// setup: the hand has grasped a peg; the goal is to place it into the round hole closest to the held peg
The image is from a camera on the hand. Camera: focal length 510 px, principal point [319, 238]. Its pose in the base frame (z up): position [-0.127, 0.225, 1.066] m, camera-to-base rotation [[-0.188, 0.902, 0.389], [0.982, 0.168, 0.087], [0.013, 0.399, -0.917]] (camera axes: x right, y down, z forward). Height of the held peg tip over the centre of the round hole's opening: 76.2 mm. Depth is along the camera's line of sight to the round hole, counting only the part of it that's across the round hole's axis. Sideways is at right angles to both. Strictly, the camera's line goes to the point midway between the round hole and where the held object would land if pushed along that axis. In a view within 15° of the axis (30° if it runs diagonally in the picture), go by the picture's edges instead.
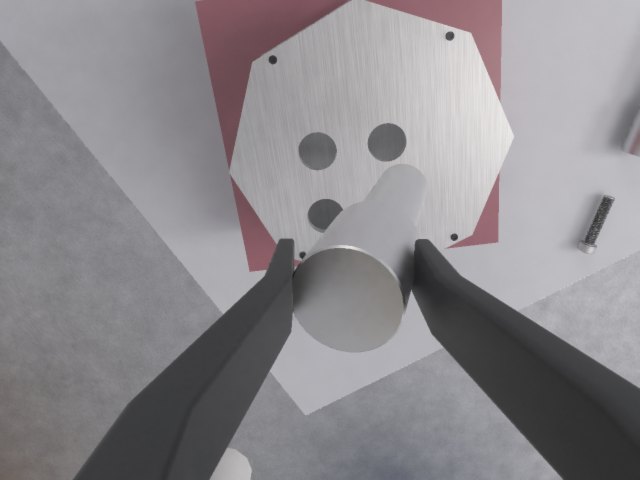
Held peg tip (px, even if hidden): [403, 186]
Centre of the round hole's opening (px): [387, 142]
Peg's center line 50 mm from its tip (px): [385, 222]
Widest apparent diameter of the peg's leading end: 40 px
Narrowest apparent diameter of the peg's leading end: 38 px
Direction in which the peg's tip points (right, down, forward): [0.27, -0.35, 0.90]
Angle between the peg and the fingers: 17°
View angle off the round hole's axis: 15°
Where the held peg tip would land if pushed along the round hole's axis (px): [381, 146]
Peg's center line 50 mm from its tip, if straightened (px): [426, 229]
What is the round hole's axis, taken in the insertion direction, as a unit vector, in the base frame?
[0.00, 0.00, -1.00]
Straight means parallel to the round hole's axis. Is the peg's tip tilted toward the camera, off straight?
No.
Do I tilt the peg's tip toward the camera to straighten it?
Yes.
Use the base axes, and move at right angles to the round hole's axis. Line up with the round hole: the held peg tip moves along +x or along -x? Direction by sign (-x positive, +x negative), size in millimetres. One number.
2.8
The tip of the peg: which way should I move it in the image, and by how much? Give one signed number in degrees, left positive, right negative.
13°
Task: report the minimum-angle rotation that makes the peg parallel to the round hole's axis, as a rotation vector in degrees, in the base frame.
[-17, -1, 0]
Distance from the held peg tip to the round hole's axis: 3.8 mm
